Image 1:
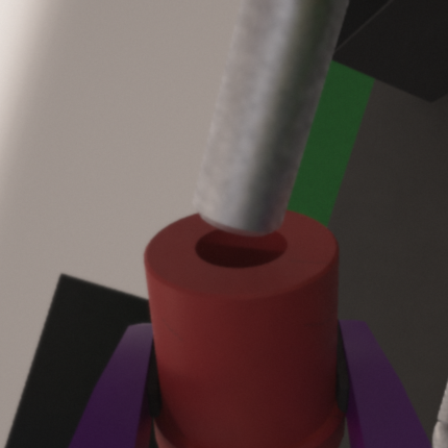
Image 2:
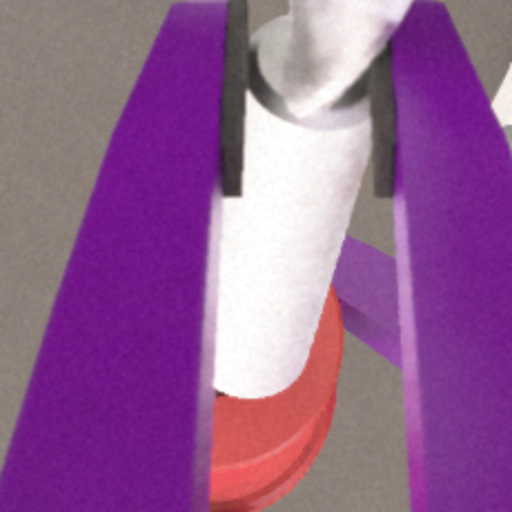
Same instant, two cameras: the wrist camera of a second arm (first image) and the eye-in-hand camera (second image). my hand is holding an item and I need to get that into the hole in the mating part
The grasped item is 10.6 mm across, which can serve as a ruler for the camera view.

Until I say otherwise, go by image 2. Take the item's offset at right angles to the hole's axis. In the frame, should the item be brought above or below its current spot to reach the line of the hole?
Above

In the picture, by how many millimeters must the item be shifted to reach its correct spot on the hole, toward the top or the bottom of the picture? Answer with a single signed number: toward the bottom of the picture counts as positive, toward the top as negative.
-2.4 mm

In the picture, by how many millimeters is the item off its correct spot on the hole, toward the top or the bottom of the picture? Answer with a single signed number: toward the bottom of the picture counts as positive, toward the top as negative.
+2.4 mm

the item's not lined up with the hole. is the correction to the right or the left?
to the left

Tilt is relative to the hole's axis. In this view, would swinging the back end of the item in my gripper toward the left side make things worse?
No

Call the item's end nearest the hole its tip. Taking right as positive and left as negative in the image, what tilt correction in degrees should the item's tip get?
5°

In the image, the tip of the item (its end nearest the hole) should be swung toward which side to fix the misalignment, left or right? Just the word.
right

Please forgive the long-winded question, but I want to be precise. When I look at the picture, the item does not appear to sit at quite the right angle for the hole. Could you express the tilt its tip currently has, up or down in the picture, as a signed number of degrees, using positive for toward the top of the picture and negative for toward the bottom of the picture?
-17°

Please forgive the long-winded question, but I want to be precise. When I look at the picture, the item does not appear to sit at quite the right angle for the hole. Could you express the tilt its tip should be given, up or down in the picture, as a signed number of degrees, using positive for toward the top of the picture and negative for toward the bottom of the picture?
+17°

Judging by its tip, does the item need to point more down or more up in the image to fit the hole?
up
